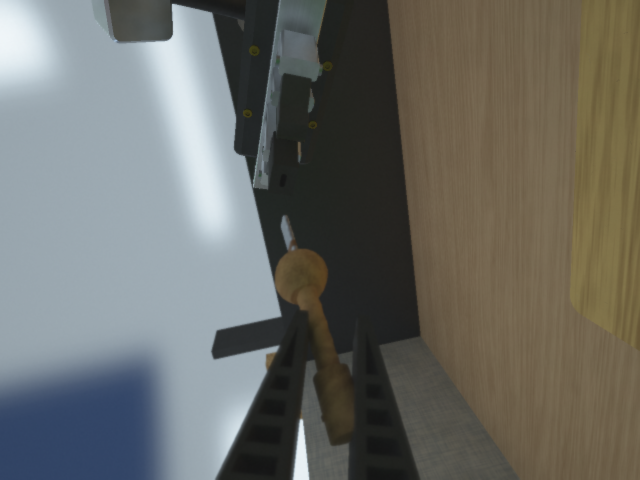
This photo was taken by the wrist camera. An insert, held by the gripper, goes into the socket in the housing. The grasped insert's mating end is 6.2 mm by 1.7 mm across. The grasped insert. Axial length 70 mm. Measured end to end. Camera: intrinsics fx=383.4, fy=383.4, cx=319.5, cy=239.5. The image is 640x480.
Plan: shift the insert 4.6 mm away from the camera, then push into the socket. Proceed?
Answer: No. Tilt the insert's tail end 12.1° left, pivoting on its tip. Then make that move, and guide it straight in.

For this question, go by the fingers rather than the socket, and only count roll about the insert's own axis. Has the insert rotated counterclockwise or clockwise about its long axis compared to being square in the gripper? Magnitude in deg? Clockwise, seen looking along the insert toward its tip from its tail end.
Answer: 12.6° clockwise

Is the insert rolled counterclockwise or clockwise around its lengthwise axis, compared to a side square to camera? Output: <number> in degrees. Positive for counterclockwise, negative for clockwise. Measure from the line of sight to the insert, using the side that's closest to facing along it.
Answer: -20.7

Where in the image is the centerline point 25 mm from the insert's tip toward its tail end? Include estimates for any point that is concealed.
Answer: (301, 279)

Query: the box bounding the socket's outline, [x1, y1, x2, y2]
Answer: [279, 173, 286, 187]

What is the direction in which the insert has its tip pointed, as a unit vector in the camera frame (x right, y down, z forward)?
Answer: [-0.27, -0.74, 0.62]

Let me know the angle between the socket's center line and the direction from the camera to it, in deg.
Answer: 39.8

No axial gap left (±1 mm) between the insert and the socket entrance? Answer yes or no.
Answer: No

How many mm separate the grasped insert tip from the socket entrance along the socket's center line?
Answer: 27.0 mm

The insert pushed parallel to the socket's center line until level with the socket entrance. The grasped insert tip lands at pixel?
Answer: (283, 171)
